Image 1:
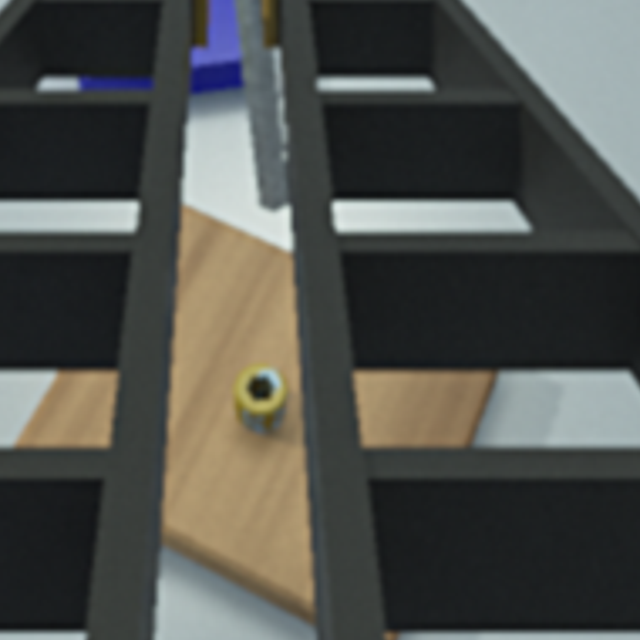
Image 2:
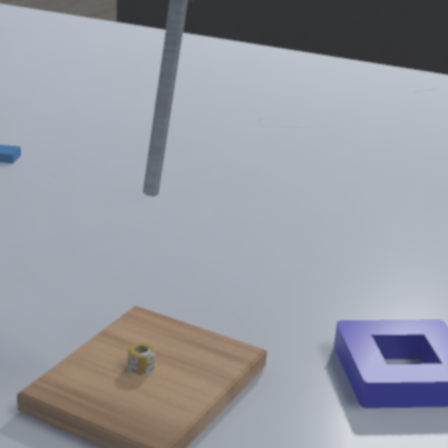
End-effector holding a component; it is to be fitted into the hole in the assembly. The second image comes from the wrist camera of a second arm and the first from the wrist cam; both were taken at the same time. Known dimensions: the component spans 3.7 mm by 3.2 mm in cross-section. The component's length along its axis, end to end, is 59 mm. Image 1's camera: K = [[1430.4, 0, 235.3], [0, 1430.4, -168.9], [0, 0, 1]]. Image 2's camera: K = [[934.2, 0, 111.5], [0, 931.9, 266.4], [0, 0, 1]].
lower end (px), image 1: (273, 200)
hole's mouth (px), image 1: (260, 388)
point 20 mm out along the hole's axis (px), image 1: (263, 312)
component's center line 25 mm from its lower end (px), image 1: (256, 36)
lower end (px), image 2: (150, 194)
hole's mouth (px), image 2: (141, 349)
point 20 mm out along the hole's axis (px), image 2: (143, 278)
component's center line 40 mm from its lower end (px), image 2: (176, 13)
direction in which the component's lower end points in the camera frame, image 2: [-0.12, 0.91, 0.40]
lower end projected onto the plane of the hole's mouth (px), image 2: (146, 351)
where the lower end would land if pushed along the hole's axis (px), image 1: (267, 377)
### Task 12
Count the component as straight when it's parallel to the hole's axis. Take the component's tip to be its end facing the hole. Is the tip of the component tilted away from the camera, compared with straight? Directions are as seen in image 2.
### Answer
No
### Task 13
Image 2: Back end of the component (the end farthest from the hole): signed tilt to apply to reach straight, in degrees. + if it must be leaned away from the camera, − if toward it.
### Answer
-4°
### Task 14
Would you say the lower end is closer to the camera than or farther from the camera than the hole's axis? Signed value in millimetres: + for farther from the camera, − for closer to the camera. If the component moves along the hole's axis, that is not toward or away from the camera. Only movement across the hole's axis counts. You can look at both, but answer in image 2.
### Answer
-1.0
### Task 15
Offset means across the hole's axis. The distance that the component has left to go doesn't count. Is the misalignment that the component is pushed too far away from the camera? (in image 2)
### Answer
No
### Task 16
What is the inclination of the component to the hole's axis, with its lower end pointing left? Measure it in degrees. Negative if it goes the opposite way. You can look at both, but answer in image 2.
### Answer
+7
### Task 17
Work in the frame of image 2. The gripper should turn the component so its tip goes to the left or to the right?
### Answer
So the tip goes to the right.
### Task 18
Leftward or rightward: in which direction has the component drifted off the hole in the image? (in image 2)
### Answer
Rightward
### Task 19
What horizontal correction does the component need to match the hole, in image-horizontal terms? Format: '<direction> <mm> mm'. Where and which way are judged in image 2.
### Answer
left 1.2 mm
